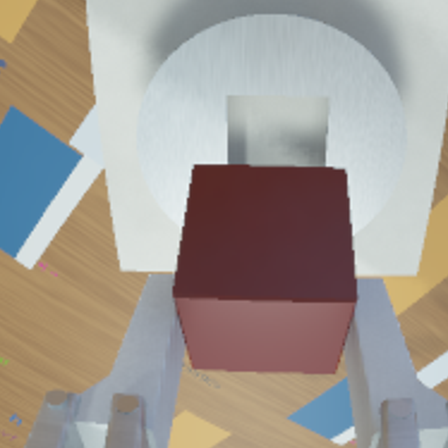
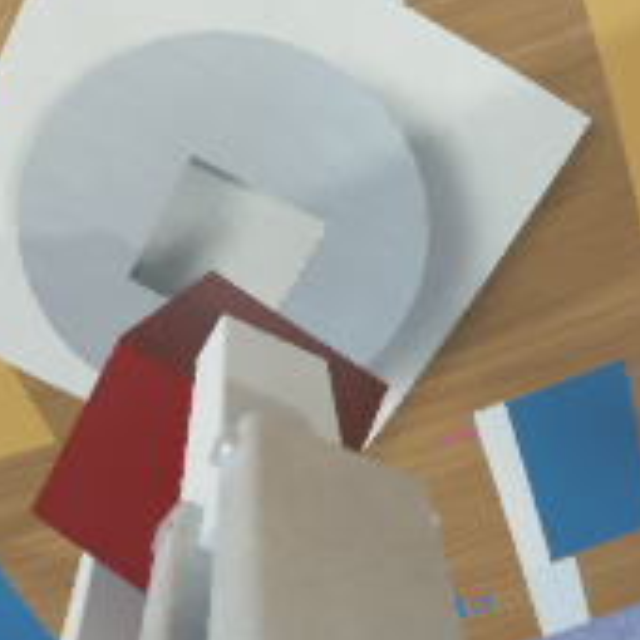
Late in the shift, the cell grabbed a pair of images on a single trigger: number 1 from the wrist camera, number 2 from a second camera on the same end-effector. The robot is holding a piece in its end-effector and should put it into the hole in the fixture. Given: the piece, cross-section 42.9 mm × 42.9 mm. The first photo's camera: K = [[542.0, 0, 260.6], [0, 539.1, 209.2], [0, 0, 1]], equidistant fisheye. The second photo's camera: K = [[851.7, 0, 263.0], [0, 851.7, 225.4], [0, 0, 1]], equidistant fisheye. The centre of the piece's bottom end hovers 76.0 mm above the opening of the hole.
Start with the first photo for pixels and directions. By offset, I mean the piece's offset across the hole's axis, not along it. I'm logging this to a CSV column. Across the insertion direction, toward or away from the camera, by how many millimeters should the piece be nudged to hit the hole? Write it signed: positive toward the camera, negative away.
-10
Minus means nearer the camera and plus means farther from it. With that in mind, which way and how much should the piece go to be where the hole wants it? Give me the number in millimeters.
+10 mm
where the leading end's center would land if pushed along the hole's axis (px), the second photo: (261, 258)
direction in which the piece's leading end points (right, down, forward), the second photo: [0.29, -0.20, 0.94]
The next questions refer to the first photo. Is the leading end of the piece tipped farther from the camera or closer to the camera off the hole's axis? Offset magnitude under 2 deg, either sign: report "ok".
closer
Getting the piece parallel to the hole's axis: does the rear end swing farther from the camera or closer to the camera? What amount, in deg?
18 deg closer
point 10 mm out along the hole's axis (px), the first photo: (277, 152)
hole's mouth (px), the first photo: (277, 142)
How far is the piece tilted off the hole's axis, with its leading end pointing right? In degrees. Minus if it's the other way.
2
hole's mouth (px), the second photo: (225, 252)
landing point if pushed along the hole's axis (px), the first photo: (269, 121)
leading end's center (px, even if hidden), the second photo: (251, 404)
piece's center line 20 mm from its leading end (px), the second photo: (219, 445)
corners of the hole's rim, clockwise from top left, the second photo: (191, 155), (328, 225), (256, 342), (126, 279)
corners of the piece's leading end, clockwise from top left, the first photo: (196, 163), (343, 167), (329, 253), (207, 250)
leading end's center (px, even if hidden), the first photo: (269, 213)
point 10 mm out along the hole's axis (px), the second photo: (223, 267)
